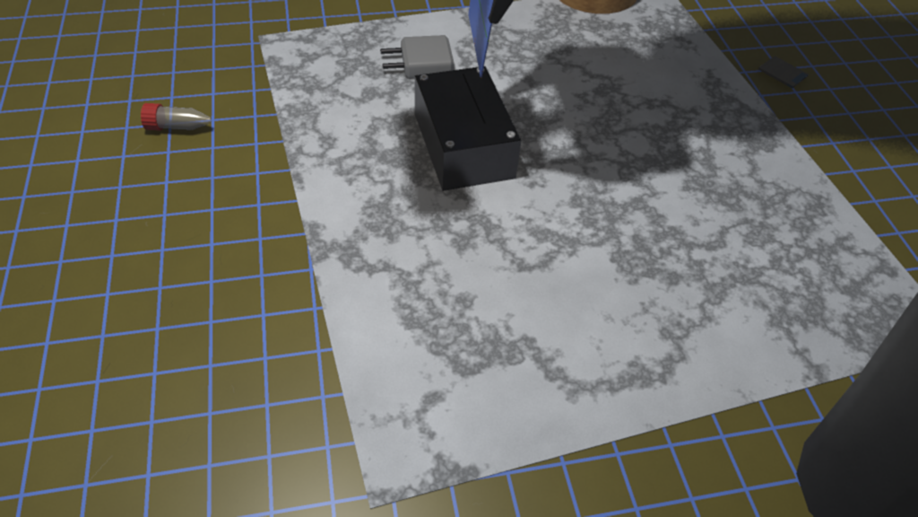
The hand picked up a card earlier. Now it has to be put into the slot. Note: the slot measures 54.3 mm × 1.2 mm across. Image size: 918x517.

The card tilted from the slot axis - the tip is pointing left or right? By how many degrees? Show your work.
Tip at x=474, y=45
30 mm back along its center line: x=480, y=10
If it were straight, that would be at x=477, y=3
The difference has a component of 3.5 px right
At about 1.63 px/mm, that's 3.5 / 1.63 = 2.1 mm
Its rear end leans asin(2.1 / 30) = 4° that way, so its tip points left
Answer: 4° left
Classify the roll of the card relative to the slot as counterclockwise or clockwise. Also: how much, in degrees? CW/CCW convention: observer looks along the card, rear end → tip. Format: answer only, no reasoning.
7° clockwise
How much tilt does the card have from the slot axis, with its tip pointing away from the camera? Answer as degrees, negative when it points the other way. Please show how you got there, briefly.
If it were straight, the card would be seen about 55° from end-on
It's seen about 44° from end-on
Its rear end leans 55 - 44 = 11° towards the camera, so its tip points away from the camera
Answer: 11
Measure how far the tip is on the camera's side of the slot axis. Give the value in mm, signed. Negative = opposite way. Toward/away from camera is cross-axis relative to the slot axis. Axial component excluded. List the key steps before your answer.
Tip at x=474, y=45, slot at x=473, y=97
Gap along the axis ≈ 41.9 mm
Pushed straight in, it lands at x=471, y=96
Its miss has a component of 1.0 px away from the camera
Scale that way ≈ 0.93 px/mm
Offset = 1.0 / 0.93 = 1.1 mm
Answer: -1.1
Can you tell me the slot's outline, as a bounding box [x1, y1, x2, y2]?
[462, 74, 485, 122]
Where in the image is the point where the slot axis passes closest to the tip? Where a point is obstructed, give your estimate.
x=477, y=46
